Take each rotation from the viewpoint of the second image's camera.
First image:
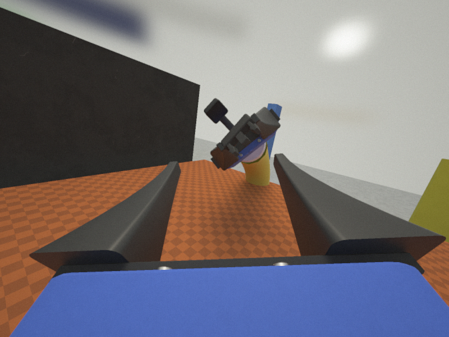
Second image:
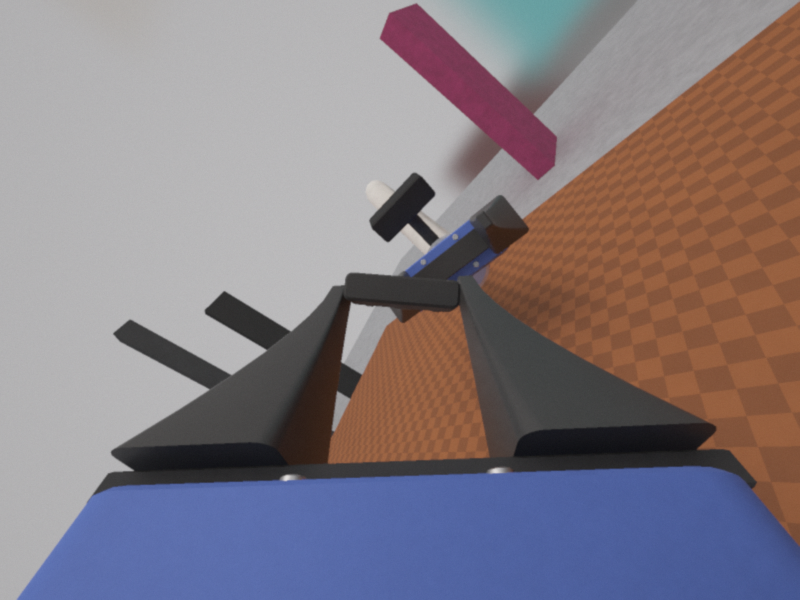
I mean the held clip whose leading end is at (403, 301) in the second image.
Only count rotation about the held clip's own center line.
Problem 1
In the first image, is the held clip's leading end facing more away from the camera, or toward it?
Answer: Toward

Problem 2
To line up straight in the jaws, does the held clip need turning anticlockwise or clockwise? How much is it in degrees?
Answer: Anticlockwise, 9°
